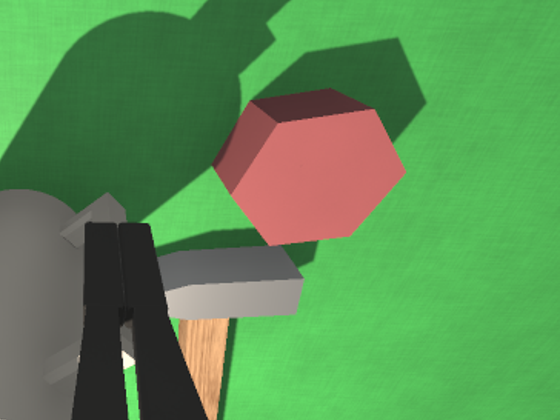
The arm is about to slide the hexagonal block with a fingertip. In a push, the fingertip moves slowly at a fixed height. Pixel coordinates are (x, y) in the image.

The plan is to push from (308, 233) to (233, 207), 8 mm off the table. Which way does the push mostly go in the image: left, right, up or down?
left

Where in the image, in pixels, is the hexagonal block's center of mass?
(299, 168)

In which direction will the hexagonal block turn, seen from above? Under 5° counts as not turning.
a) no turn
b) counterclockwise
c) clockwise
c
